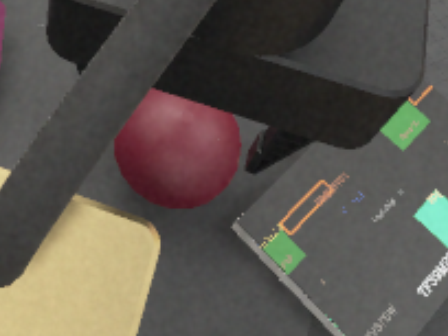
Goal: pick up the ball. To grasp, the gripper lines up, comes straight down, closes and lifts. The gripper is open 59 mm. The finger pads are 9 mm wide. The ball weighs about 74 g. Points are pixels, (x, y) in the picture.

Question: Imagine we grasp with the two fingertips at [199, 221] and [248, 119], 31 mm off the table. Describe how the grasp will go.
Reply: A finger catches its edge, and pushes it aside.
